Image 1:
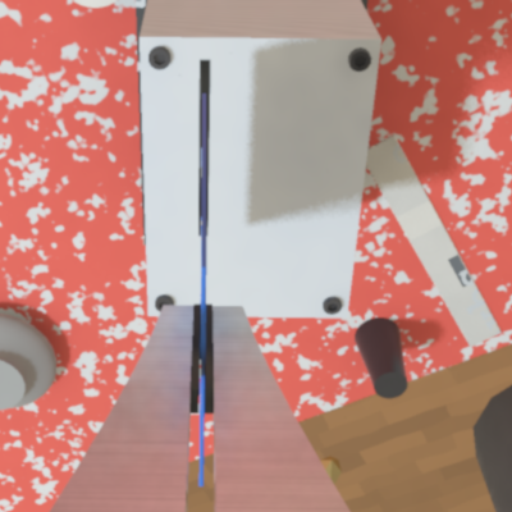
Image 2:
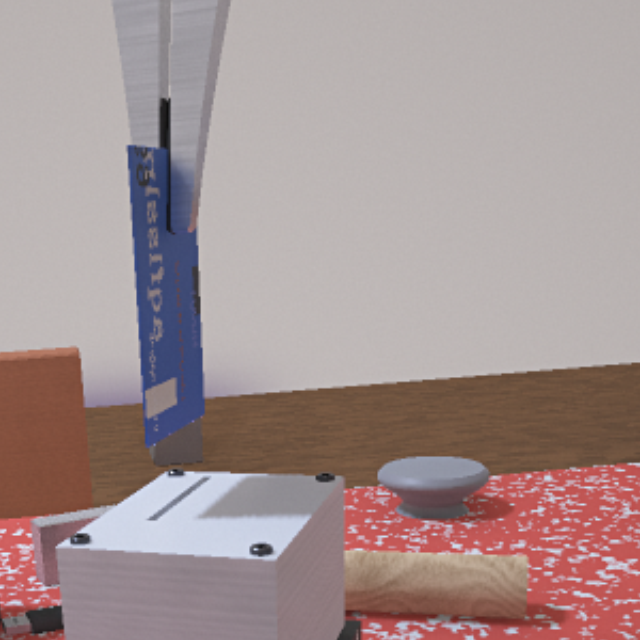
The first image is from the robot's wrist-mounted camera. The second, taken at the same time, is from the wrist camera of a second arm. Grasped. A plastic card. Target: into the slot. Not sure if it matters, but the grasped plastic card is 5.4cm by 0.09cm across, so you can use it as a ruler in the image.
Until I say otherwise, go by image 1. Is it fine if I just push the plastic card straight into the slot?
Yes. It's lined up and straight, so guide it straight in.
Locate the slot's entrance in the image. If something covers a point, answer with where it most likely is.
(204, 153)
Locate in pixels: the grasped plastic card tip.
(203, 188)
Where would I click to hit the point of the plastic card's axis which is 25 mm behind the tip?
(203, 232)
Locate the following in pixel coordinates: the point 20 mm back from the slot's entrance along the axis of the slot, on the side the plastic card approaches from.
(203, 183)
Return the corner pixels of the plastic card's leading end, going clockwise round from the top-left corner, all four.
(202, 98), (205, 98), (203, 267), (200, 267)
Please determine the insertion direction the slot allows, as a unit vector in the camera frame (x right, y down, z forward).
[0.01, -0.56, 0.83]
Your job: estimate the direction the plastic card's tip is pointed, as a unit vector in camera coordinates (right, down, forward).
[0.01, -0.56, 0.83]
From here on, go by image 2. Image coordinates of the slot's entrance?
(181, 496)
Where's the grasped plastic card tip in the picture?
(177, 430)
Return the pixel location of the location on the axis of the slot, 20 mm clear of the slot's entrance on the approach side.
(178, 438)
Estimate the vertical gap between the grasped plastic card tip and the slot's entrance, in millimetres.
22.8
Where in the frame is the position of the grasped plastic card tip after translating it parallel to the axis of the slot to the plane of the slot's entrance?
(181, 496)
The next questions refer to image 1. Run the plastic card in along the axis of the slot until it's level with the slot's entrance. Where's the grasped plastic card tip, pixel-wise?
(203, 153)
